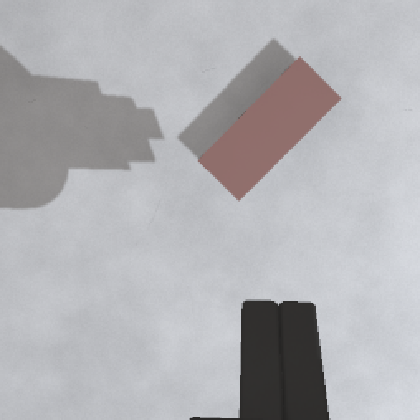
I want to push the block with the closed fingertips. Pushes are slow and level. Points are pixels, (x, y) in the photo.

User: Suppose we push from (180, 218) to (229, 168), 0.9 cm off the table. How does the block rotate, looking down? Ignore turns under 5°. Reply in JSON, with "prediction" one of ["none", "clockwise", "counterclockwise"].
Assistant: {"prediction": "none"}
